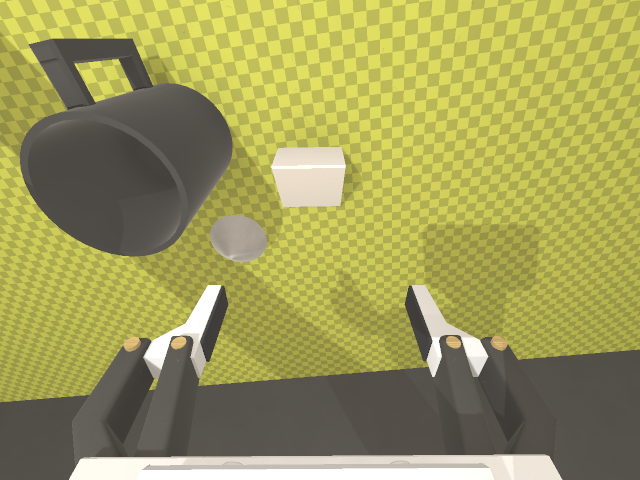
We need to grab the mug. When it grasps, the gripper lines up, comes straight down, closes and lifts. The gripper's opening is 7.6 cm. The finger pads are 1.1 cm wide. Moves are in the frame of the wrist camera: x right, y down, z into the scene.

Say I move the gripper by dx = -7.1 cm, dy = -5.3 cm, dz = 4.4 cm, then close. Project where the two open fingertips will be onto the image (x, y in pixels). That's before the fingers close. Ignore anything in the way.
(125, 186) and (259, 187)

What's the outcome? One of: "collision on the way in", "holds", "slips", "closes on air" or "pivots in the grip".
holds

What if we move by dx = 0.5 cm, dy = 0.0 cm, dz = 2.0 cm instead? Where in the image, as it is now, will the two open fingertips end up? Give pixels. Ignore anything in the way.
(250, 287) and (406, 287)

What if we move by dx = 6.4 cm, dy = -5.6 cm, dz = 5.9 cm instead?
(359, 186) and (482, 186)

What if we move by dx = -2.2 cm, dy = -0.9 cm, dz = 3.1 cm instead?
(202, 268) and (347, 268)

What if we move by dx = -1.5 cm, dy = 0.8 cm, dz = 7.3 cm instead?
(237, 286) and (352, 286)
